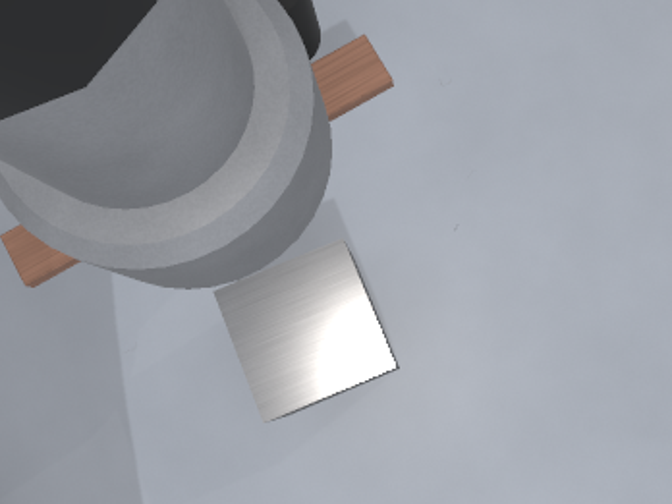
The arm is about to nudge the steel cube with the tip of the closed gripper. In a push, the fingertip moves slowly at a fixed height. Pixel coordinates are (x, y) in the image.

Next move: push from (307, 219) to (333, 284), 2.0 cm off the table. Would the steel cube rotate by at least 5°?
Yes.
